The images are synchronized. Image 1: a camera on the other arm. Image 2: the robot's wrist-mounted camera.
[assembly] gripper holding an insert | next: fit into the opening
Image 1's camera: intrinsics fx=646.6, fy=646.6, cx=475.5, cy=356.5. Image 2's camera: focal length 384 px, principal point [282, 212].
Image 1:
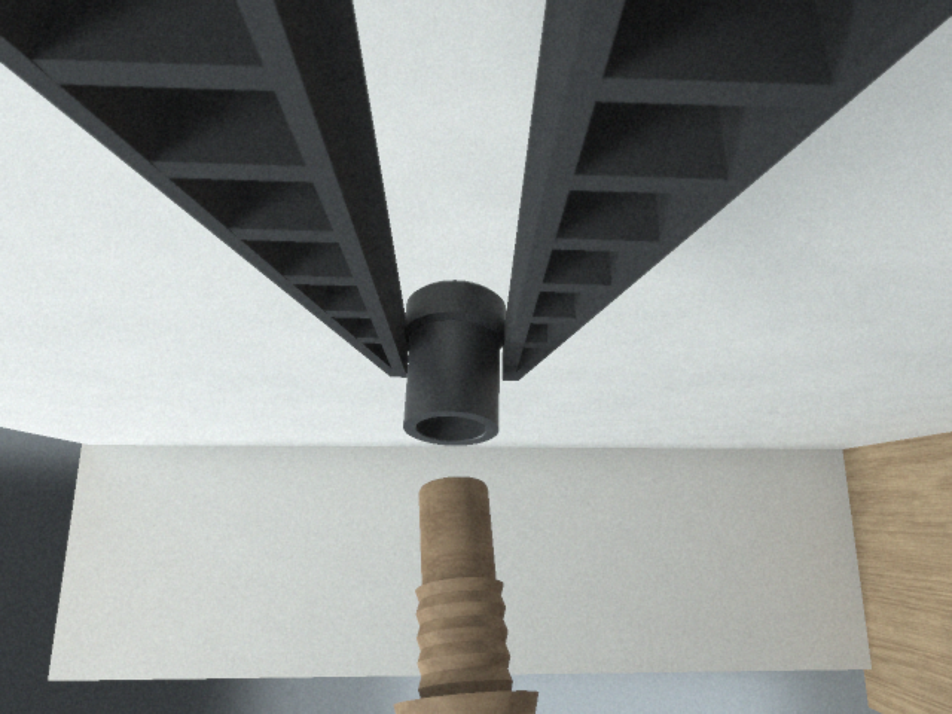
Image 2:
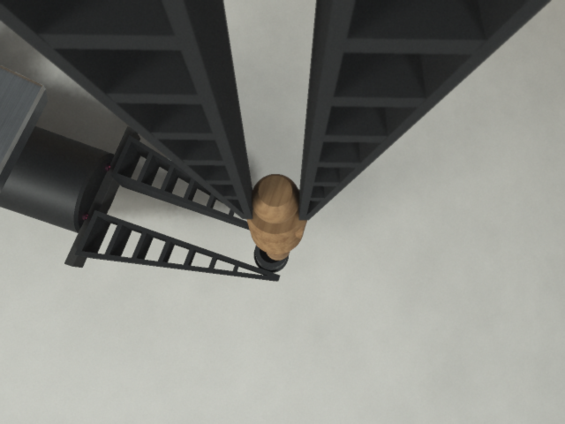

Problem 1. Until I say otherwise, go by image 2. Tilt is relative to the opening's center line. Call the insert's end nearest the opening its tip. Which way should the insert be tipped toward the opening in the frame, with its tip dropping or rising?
rising

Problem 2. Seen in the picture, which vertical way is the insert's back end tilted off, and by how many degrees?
Up, 7°

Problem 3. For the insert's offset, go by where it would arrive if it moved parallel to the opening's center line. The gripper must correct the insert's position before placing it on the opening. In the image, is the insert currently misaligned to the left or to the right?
To the right

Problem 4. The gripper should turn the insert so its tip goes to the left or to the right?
So the tip goes to the left.

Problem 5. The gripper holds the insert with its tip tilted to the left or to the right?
The tip is tilted to the right.

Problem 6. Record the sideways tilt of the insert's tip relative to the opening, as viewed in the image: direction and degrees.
Right, 2°
